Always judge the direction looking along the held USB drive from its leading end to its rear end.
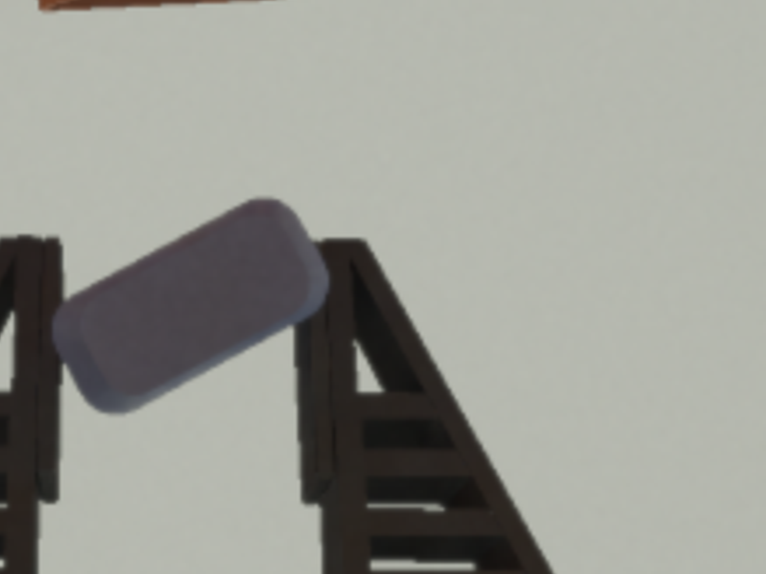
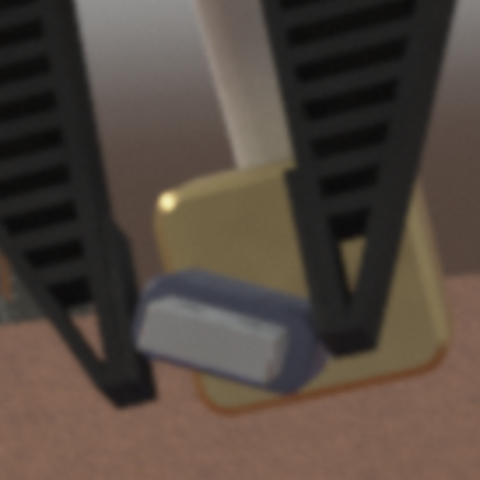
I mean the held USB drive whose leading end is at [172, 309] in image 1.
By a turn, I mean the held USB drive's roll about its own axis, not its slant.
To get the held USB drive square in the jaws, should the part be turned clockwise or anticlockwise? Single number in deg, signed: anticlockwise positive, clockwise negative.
29
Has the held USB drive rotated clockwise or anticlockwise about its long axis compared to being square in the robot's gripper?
Clockwise
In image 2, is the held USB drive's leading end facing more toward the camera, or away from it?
Toward
